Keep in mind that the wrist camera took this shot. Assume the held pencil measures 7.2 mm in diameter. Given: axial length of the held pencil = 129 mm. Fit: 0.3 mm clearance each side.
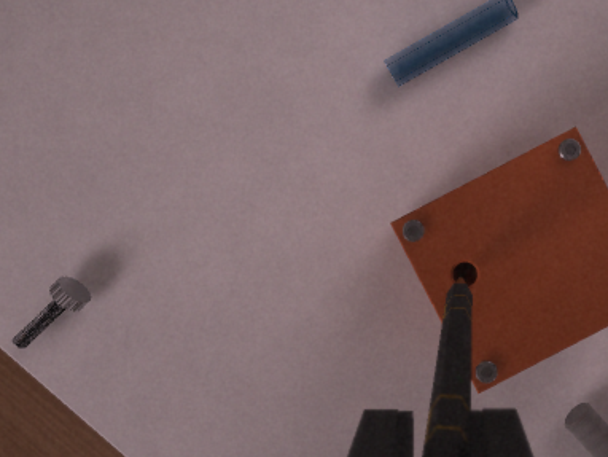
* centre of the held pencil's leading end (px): [460, 277]
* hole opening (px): [465, 274]
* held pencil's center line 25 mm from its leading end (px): [458, 302]
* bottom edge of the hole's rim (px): [465, 287]
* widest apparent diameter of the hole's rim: 25 px
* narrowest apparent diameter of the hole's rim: 25 px
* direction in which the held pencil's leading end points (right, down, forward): [0.05, -0.13, 0.99]
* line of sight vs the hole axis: 8°
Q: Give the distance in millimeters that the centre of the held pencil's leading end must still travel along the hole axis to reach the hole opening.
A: Hard to tell when looking along the axis: about 0 to 20 mm. A side view would settle it.
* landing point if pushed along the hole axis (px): [460, 276]
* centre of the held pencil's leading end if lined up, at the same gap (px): [465, 275]
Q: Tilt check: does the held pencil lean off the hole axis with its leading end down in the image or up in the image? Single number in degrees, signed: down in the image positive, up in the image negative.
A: -8
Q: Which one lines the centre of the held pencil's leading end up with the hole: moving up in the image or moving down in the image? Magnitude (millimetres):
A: 1 mm up
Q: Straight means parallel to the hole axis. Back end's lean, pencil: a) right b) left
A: b
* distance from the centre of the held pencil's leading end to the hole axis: 1 mm
